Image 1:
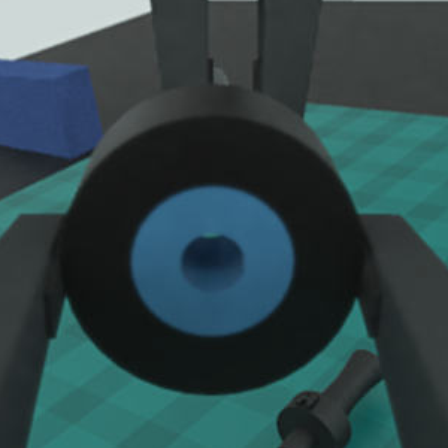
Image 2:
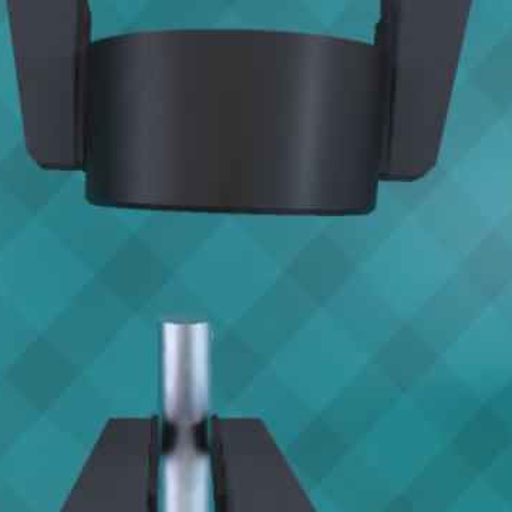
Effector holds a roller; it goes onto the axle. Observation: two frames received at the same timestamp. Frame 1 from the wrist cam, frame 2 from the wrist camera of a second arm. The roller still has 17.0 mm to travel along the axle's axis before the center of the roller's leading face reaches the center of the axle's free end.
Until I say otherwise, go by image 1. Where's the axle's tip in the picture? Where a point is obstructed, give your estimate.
(240, 209)

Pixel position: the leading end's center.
(210, 211)

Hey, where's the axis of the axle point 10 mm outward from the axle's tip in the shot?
(245, 228)

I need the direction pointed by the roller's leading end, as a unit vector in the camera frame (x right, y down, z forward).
[-0.02, -0.32, 0.95]

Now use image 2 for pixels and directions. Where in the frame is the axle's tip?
(185, 318)

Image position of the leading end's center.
(229, 208)

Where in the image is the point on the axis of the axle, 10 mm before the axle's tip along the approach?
(185, 253)

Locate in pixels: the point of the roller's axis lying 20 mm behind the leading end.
(235, 57)

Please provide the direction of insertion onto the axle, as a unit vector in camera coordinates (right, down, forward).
[0.00, 0.96, 0.28]

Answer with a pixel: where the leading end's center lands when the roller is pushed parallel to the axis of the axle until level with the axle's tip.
(226, 326)

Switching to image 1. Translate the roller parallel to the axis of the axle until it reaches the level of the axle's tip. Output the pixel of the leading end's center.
(206, 180)

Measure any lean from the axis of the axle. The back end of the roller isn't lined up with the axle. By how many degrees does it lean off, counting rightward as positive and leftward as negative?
-2°

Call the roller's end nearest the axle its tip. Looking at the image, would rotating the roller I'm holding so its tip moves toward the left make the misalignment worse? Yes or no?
No

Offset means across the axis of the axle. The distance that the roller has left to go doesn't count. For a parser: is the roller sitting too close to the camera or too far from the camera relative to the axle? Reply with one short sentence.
It is too close to the camera.

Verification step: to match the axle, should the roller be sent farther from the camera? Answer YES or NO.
YES

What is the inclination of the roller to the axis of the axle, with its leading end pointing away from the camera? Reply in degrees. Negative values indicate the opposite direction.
-1

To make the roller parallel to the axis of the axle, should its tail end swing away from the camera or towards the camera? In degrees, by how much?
towards, 1°

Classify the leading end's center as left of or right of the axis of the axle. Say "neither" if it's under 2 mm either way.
left
